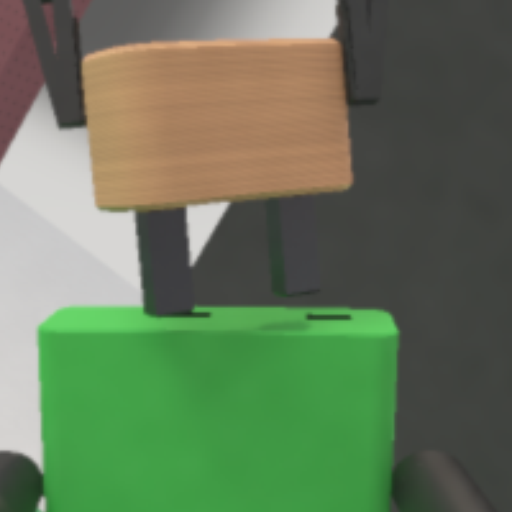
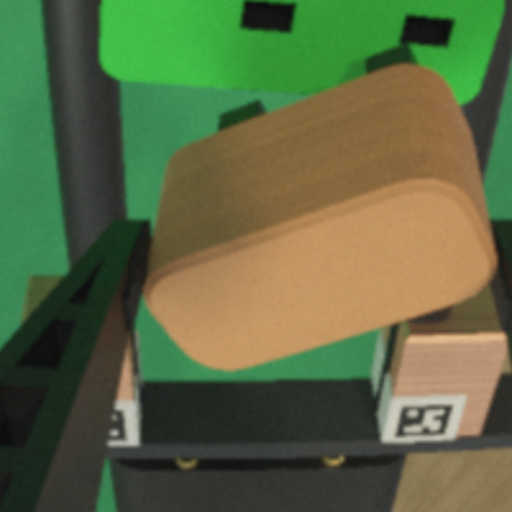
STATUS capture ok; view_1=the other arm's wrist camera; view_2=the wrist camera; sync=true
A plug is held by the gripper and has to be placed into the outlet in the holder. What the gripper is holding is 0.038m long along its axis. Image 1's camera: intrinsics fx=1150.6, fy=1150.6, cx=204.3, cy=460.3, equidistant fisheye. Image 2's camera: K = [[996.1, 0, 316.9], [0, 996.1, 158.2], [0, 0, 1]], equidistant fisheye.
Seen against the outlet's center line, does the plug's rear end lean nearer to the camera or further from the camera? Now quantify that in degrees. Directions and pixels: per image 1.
2° further

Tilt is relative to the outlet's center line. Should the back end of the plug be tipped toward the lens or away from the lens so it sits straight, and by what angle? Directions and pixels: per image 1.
Toward the lens, 2°

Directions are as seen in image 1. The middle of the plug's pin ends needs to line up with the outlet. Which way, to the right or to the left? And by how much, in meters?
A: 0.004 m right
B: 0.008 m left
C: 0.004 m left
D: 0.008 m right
A

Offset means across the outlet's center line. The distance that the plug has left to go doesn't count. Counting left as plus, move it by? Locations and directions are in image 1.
-4 mm

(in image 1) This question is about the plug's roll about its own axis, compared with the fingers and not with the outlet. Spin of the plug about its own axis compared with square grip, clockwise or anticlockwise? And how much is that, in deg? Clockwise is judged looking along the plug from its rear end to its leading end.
25° anticlockwise

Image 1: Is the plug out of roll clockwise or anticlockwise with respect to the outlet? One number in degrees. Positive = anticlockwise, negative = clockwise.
+34

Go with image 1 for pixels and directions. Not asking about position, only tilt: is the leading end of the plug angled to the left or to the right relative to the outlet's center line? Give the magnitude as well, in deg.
5° right

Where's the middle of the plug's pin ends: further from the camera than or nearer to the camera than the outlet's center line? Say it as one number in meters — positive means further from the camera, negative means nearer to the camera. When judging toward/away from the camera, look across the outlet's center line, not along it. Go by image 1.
-0.009

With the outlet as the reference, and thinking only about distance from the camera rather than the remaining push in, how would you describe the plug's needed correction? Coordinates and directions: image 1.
Further from the camera
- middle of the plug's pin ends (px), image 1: (235, 303)
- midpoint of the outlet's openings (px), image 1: (258, 315)
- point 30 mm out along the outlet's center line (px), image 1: (259, 123)
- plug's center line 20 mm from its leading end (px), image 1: (223, 169)
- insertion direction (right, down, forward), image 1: [0.00, 0.95, 0.30]
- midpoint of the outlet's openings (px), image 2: (348, 23)
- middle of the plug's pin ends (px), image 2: (317, 87)
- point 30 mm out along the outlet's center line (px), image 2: (376, 168)
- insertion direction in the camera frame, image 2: [-0.08, -0.65, 0.76]
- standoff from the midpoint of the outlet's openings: 0.003 m
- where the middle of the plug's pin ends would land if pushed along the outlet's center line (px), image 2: (315, 73)
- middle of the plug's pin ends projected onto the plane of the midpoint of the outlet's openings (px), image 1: (235, 325)

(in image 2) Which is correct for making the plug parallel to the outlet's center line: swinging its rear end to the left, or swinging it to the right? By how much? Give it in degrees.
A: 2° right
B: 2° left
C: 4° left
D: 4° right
D

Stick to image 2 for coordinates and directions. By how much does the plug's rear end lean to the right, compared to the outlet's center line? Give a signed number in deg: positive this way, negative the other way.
-4

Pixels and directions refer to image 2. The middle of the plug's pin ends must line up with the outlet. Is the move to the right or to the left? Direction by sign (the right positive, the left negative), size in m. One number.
+0.006

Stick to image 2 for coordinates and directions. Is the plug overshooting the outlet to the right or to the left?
left
